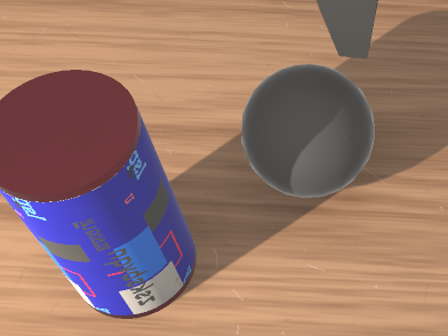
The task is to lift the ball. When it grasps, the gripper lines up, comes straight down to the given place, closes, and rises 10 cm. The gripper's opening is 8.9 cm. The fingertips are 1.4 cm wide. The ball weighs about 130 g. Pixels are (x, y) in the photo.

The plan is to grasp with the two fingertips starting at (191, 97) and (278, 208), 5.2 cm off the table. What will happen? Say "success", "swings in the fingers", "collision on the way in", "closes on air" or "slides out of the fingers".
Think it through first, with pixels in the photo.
Way in: clear.
Between the pads: nothing. They close 0.4 cm to the side of it.
Answer: closes on air
